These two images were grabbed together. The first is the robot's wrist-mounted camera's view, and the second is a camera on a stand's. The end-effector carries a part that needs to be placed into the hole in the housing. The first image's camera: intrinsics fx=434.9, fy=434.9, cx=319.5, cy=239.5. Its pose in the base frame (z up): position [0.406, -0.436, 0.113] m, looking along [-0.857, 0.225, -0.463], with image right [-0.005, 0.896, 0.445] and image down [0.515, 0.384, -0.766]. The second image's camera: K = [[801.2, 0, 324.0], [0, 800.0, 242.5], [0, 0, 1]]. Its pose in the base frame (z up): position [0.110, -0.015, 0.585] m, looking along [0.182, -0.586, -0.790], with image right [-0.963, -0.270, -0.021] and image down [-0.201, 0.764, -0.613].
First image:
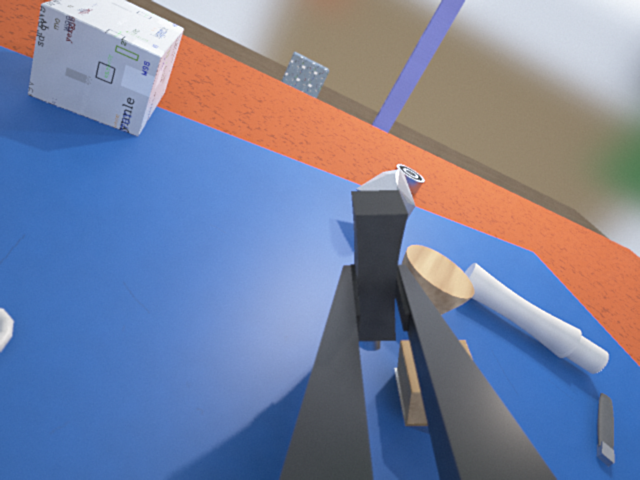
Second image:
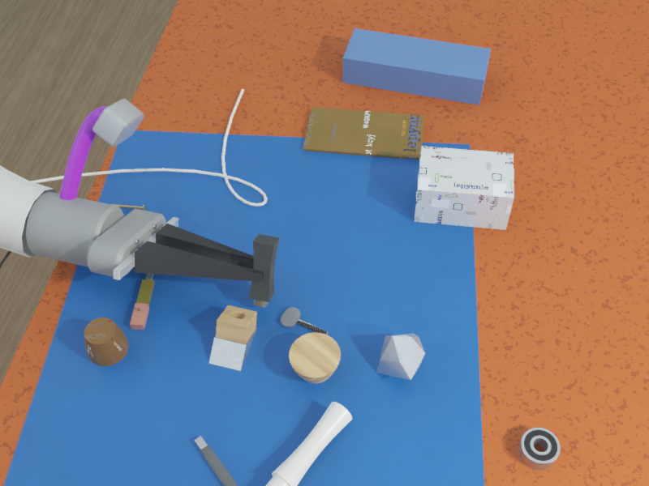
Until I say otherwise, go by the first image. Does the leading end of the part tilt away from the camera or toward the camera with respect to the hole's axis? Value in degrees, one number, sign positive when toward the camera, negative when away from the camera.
0
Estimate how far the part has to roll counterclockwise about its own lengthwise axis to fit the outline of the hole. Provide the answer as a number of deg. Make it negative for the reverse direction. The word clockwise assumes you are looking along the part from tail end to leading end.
-1
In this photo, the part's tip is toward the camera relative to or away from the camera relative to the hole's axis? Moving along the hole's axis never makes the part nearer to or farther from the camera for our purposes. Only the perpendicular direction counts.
Away
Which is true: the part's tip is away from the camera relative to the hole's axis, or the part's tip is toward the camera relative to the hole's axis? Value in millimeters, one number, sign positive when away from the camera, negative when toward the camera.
6.1
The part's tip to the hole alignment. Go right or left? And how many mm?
Right, 27.4 mm
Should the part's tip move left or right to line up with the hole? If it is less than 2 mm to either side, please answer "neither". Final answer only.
Right
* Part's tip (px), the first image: (370, 341)
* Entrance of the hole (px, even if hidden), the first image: (440, 364)
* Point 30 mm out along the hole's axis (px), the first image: (451, 301)
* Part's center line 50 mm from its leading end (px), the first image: (376, 233)
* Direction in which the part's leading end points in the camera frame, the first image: [0.02, 0.86, 0.51]
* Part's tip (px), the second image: (261, 304)
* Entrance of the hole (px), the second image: (237, 315)
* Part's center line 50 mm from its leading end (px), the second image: (265, 252)
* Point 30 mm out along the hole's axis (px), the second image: (239, 284)
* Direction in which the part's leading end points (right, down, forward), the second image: [-0.11, 0.90, 0.43]
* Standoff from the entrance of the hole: 0.2 mm
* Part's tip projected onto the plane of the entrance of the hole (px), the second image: (261, 304)
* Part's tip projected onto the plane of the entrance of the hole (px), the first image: (370, 341)
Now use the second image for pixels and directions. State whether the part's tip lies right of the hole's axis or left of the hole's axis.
Right
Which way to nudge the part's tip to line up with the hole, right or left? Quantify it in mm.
Left, 19.3 mm
